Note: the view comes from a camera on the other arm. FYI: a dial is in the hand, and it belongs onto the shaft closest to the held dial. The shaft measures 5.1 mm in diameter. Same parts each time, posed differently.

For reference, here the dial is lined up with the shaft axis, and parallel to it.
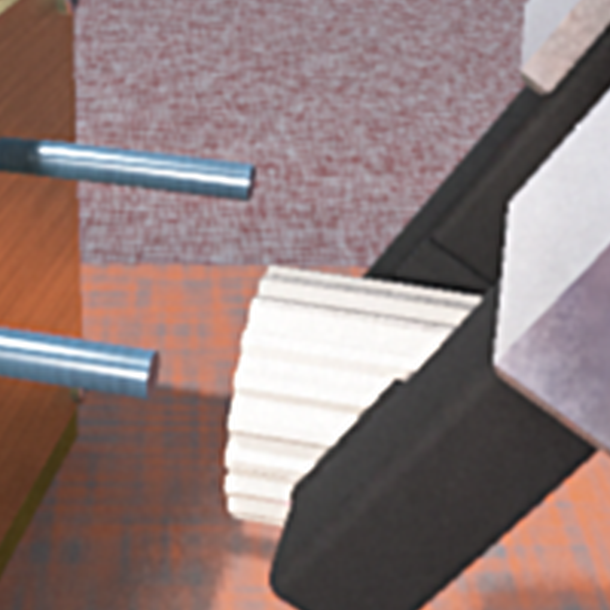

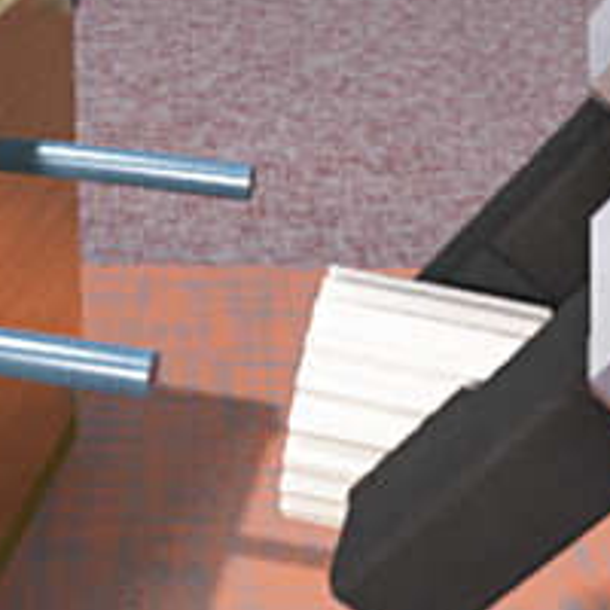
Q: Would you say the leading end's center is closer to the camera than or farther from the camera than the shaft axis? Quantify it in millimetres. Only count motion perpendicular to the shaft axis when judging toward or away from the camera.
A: Farther, 0.8 mm
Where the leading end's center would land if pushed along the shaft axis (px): [156, 366]
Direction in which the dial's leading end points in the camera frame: [-0.97, -0.20, 0.15]

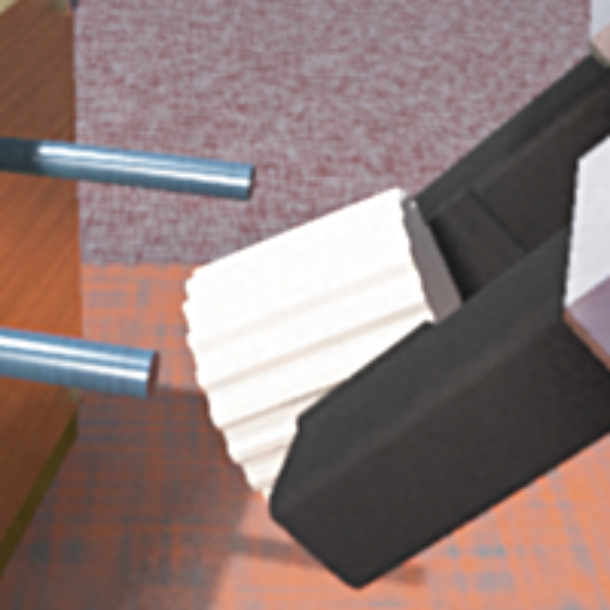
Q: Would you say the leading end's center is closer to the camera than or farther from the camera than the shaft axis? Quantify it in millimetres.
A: Closer, 0.1 mm
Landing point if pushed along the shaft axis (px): [152, 374]
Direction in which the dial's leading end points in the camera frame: [-0.89, 0.33, 0.33]

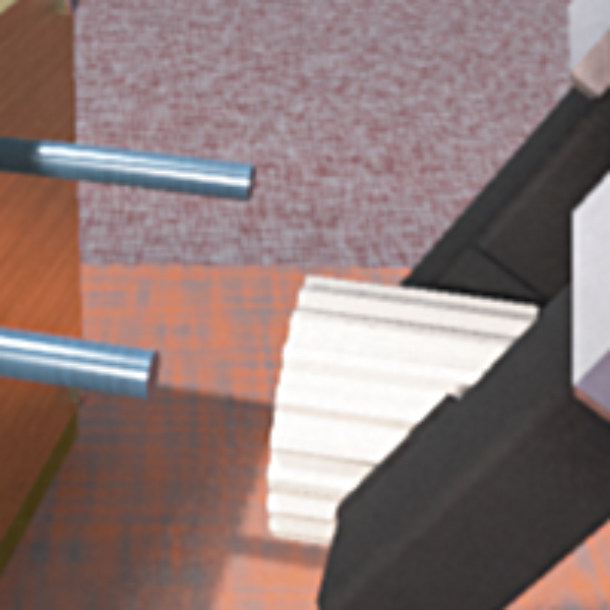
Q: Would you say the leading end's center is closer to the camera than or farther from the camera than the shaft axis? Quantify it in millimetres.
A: Closer, 3.8 mm
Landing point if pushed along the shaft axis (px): [143, 381]
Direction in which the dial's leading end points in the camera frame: [-0.97, -0.14, 0.17]
